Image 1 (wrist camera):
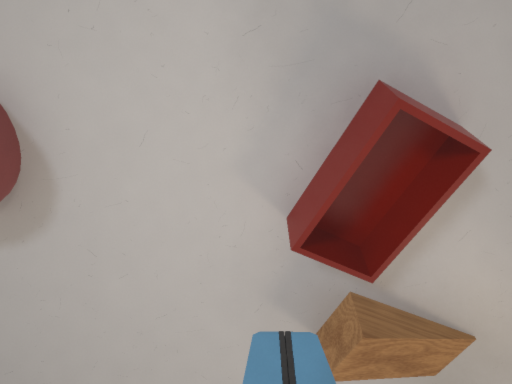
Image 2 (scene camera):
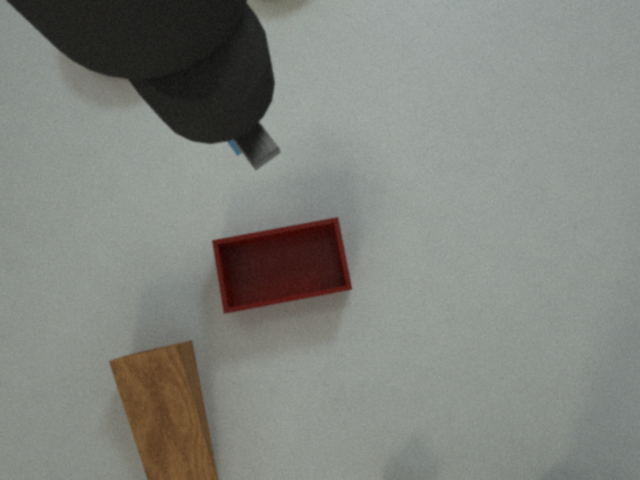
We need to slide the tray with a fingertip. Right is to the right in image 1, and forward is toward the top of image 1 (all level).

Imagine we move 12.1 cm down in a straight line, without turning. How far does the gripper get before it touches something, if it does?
All the way
